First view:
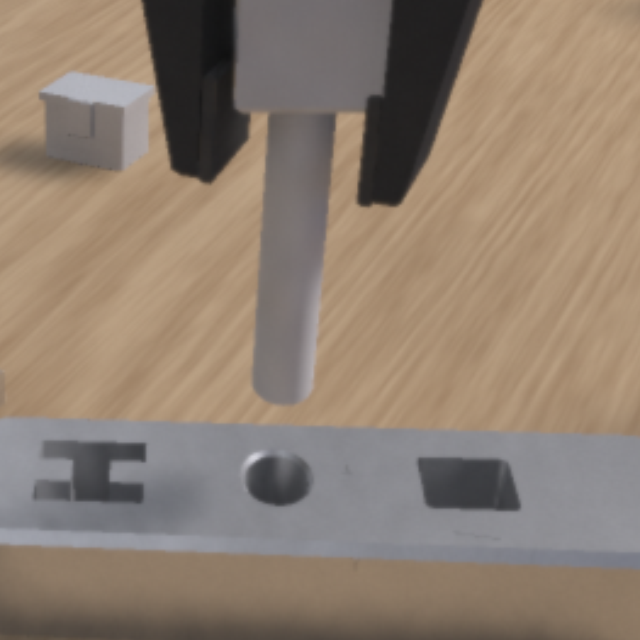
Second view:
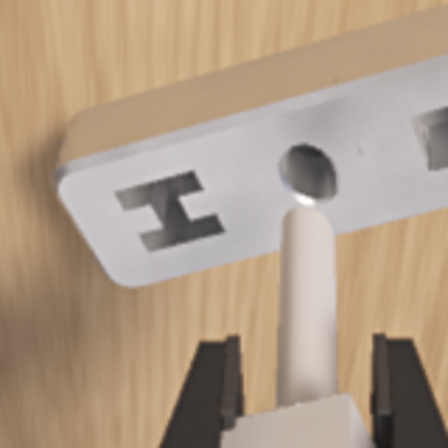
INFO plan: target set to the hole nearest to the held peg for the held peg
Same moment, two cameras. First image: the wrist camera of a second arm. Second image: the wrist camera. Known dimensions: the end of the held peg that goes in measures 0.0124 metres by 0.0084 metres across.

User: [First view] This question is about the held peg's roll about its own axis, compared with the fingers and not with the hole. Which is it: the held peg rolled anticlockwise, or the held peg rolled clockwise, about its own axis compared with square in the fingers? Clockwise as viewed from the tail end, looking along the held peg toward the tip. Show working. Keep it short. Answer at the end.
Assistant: Across its tip, its midline runs from (251, 381) to (312, 383)
Square in the fingers, that would run from (253, 376) to (311, 388)
So it's rolled about 18° anticlockwise
=> anticlockwise
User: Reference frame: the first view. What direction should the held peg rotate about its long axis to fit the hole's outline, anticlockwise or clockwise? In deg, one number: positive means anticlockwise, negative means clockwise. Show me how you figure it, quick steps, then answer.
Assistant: Across its tip, its midline runs from (251, 381) to (312, 383)
Matched to the hole, that would run from (251, 381) to (312, 383)
So it's rolled about 0°
=> 0
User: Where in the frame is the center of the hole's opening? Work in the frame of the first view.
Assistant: (276, 476)
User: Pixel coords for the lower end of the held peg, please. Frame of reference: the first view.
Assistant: (281, 382)
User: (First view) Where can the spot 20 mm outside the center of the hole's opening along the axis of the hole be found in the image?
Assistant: (286, 356)
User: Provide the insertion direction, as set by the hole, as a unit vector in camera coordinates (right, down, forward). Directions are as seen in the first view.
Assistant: [0.04, 0.83, 0.56]
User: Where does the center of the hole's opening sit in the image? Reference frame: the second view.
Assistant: (309, 174)
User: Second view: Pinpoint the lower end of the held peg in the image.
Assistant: (307, 234)
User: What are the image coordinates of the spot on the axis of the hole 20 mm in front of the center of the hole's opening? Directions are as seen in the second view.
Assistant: (309, 251)
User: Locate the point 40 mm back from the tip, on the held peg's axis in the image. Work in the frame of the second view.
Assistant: (307, 429)
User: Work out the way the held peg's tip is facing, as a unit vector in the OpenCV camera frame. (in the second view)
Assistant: [-0.02, -0.58, 0.82]
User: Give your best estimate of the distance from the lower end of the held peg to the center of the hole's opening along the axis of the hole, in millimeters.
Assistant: 15.8 mm
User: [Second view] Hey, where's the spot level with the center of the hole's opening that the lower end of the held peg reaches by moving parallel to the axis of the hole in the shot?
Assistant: (308, 175)
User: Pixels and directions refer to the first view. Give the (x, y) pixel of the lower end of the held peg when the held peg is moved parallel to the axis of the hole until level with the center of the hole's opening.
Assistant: (274, 476)
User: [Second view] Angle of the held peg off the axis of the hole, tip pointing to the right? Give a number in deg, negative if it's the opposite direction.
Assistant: 0
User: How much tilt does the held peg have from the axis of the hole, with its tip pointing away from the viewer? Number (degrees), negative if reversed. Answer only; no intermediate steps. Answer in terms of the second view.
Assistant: 0
